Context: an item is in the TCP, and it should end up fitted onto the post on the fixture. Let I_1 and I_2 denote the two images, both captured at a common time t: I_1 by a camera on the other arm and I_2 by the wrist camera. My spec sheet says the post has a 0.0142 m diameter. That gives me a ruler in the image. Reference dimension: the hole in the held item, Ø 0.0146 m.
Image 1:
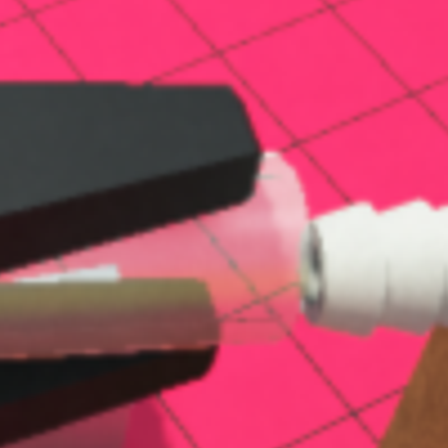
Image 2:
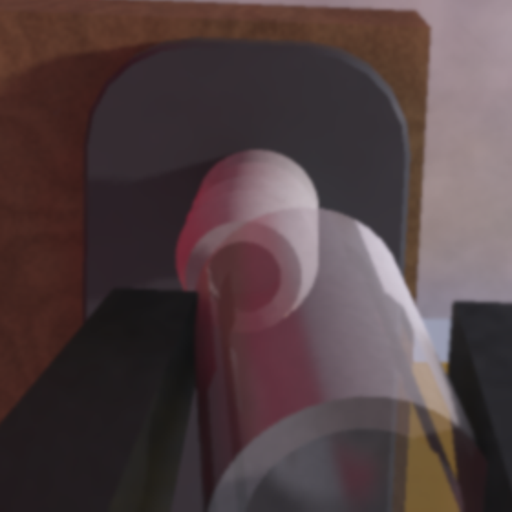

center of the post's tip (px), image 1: (310, 273)
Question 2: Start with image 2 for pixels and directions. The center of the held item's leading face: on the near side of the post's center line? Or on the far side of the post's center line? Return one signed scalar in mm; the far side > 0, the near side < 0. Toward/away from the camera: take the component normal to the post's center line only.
0
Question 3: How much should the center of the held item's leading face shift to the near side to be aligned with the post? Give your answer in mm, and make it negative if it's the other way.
0
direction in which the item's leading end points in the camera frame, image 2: [-0.17, -0.27, 0.95]
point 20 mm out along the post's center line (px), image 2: (226, 361)
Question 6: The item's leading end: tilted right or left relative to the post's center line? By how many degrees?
8.2° left
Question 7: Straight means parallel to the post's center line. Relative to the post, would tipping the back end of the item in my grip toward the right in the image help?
No
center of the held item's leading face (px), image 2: (298, 304)
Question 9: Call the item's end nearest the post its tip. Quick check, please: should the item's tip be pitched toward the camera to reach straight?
No
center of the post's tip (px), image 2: (243, 277)
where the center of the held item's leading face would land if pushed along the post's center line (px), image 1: (322, 245)
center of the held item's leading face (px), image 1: (271, 247)
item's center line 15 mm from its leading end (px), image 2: (320, 392)
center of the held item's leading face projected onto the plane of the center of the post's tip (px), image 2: (299, 285)
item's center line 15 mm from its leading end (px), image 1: (131, 254)
